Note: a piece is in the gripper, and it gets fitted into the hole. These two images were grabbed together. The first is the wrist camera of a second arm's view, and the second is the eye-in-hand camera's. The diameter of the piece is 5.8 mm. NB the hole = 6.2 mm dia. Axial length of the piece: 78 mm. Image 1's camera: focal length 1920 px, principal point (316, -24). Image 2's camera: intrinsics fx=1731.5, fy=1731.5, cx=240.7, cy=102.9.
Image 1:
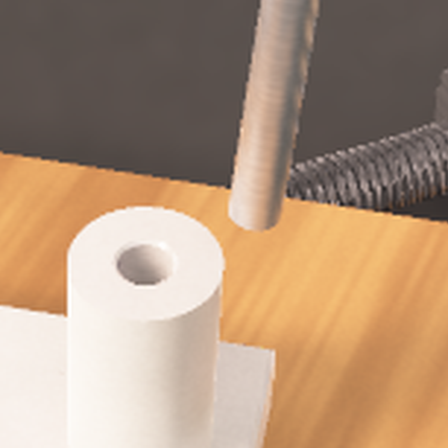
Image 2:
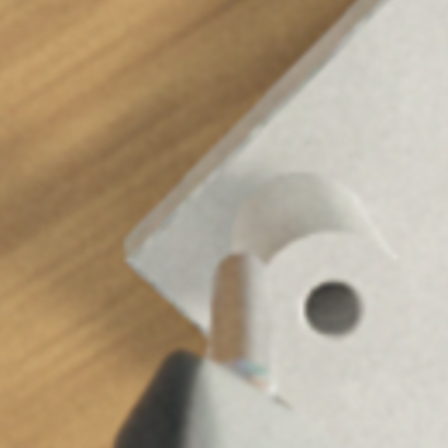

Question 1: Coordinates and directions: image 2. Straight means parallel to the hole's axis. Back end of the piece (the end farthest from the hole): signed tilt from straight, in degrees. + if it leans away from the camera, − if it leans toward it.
-2°
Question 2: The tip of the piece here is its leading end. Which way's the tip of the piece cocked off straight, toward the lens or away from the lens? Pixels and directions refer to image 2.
Away
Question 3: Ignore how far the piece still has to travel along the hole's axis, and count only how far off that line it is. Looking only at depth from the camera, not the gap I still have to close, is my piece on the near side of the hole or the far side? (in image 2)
It's on the near side.
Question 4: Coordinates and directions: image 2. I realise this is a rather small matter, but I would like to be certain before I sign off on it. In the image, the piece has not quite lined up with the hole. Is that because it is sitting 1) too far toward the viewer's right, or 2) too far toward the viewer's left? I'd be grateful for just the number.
2
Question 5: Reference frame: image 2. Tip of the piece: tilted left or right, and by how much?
Right by 4°
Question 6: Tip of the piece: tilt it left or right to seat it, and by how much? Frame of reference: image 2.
Left by 4°
